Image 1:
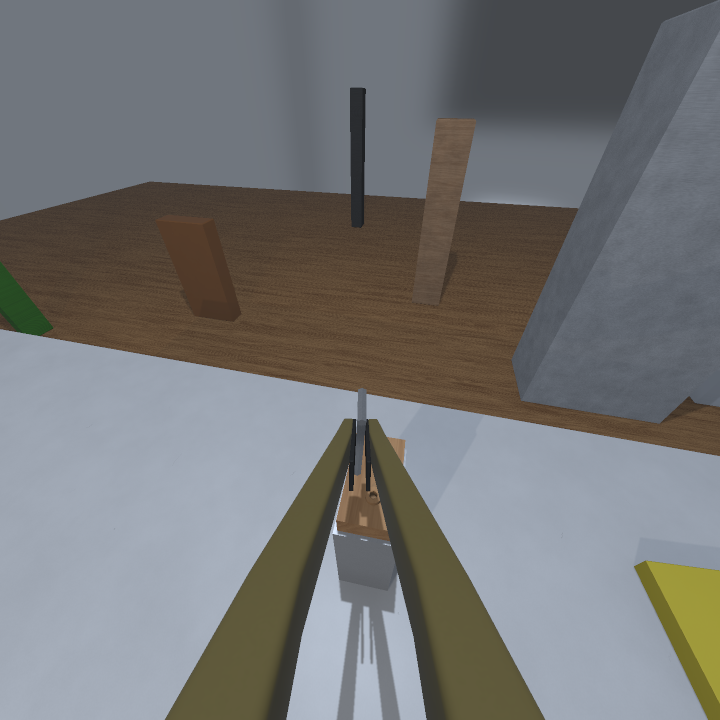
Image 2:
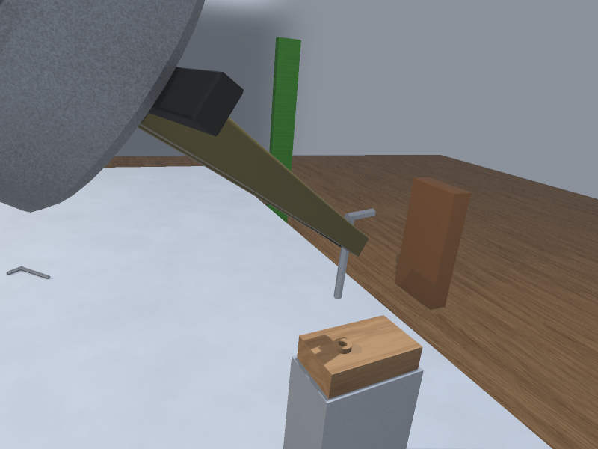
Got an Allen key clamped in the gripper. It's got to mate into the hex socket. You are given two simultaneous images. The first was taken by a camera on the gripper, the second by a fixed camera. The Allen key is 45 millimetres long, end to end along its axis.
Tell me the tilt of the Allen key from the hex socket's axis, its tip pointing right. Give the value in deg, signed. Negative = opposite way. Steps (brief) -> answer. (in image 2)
Tip at [337, 297]
30 mm back along its center line: [346, 242]
If it were straight, that would be at [344, 241]
The difference has a component of 1.6 px right
At about 2.12 px/mm, that's 1.6 / 2.12 = 0.8 mm
Its upper end leans asin(0.8 / 30) = 2° that way, so its tip points left
Answer: -2

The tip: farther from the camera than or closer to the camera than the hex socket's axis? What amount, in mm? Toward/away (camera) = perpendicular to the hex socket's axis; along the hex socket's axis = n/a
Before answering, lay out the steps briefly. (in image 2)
Image 2: tip at [337, 297], hex socket at [343, 343]
Image 1: tip at [357, 472], hex socket at [373, 494]
Let g be the gap along the axis, d the offset away from image 2's camera, and s the offset to the right in image 2
s ≈ -5.8 mm
In image 2 it looks 21.5 mm out along the axis: 0.82 g + 0.57 d + 0.01 s = 21.5
In image 1 it looks -9.0 mm across the axis (right is positive): -0.75 d + 0.66 s = -9.0
Solving: g = 21.5 mm, d = 6.9 mm
Answer: farther, 6.9 mm

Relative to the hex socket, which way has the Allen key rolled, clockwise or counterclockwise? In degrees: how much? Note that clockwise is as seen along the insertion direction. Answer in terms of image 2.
Can't tell exactly from this view: somewhere between 7° clockwise and 24° counterclockwise. A closer look or another angle would help.

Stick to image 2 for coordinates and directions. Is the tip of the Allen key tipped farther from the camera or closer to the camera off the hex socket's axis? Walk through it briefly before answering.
If it were straight, the Allen key would be seen about 61° from end-on
It's seen about 59° from end-on
Its upper end leans 61 - 59 = 2° closer to the camera, so its tip points farther from the camera
Answer: farther
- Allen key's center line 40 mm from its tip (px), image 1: [361, 423]
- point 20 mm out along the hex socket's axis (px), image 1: [375, 476]
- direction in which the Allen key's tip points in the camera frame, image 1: [-0.05, 0.75, 0.66]
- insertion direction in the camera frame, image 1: [-0.01, 0.76, 0.65]
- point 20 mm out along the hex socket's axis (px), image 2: [347, 308]
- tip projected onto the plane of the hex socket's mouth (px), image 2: [332, 333]
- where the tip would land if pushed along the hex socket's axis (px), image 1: [357, 492]
